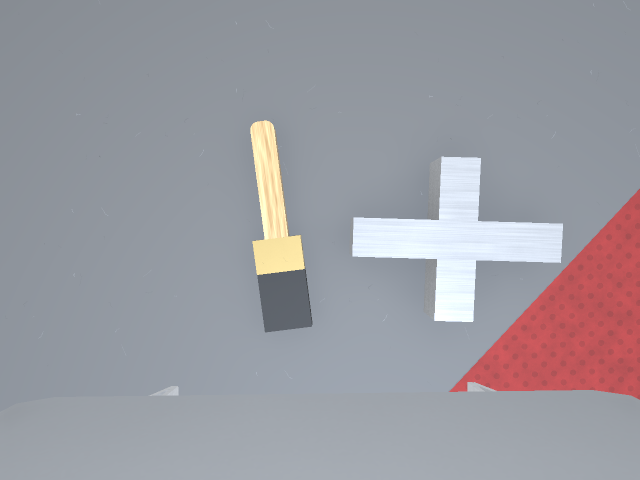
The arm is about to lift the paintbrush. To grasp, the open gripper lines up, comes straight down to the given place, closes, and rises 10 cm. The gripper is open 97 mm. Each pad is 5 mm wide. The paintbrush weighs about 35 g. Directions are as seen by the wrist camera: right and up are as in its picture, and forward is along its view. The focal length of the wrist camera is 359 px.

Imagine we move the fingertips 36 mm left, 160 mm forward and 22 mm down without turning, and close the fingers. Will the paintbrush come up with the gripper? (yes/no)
no
